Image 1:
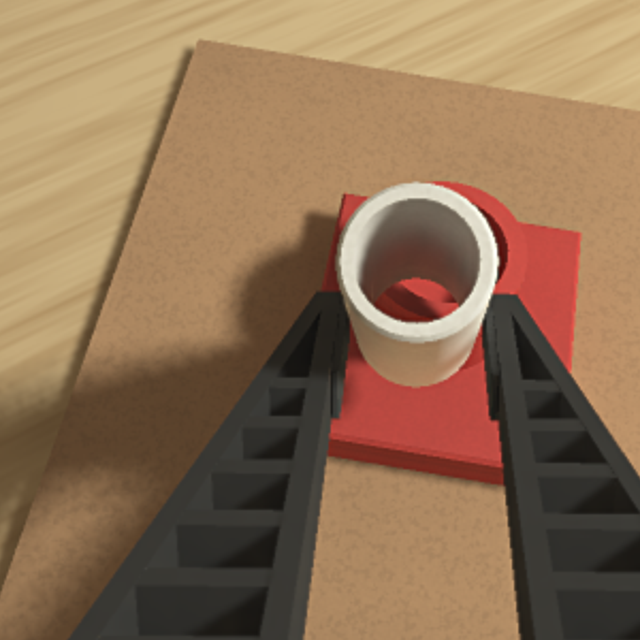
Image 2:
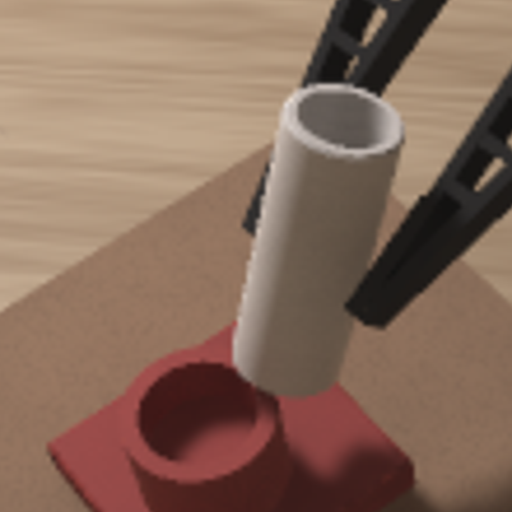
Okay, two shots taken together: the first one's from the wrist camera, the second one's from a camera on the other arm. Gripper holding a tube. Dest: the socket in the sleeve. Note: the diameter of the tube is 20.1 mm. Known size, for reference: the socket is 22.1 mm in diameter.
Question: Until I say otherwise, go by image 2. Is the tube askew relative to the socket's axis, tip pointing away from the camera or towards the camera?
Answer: towards
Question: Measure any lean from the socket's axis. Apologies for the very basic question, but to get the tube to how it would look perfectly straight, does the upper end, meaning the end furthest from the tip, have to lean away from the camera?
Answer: No
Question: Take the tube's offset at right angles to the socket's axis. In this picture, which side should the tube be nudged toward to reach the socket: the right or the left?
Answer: It should be nudged toward the left.
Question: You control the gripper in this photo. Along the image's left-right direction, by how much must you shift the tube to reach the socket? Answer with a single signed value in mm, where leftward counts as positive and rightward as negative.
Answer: +18 mm
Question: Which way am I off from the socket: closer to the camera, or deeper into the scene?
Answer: Deeper into the scene.
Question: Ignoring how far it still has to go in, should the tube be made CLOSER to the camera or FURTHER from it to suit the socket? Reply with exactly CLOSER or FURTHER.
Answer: CLOSER
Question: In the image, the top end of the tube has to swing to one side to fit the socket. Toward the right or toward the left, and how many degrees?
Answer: Toward the left, 18.5°
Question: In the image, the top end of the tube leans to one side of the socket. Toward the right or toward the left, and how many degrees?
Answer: Toward the right, 18.5°
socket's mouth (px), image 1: [446, 248]
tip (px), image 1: [416, 325]
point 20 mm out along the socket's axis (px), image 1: [458, 184]
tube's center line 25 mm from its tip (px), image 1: [416, 299]
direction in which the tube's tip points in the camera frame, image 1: [-0.01, 0.31, 0.95]
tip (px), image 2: [287, 357]
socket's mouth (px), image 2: [197, 412]
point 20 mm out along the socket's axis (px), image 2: [179, 346]
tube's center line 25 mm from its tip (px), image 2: [312, 251]
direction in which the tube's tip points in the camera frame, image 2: [-0.17, 0.71, 0.68]
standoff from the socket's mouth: 0.4 cm
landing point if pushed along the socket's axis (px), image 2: [289, 368]
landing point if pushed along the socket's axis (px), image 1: [414, 335]
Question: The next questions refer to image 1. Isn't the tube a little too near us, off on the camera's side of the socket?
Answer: Yes
